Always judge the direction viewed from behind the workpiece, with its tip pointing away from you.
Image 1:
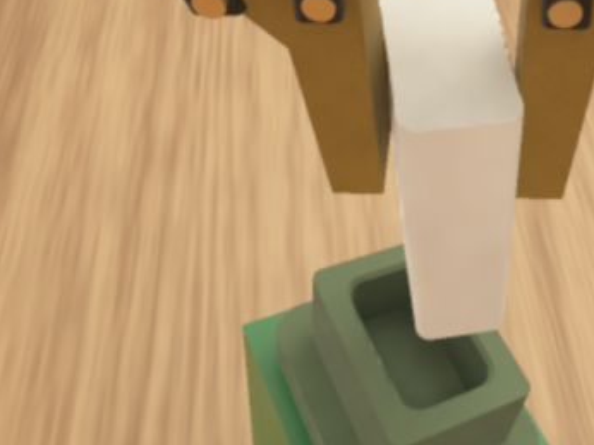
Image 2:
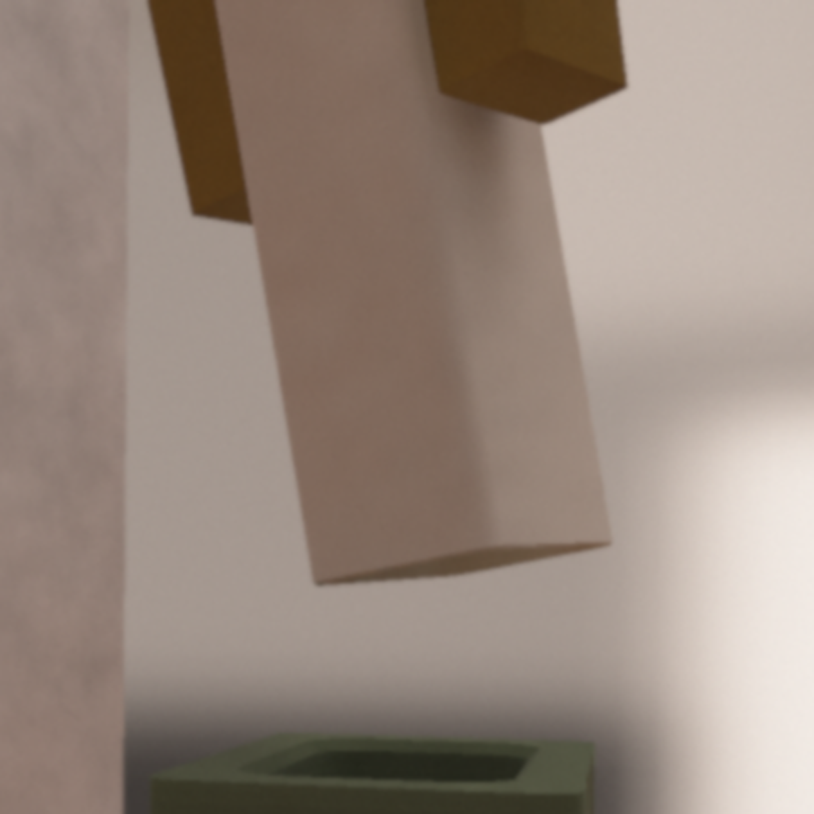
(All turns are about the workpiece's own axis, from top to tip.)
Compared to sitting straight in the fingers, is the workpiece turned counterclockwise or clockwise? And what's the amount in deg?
counterclockwise, 11 degrees
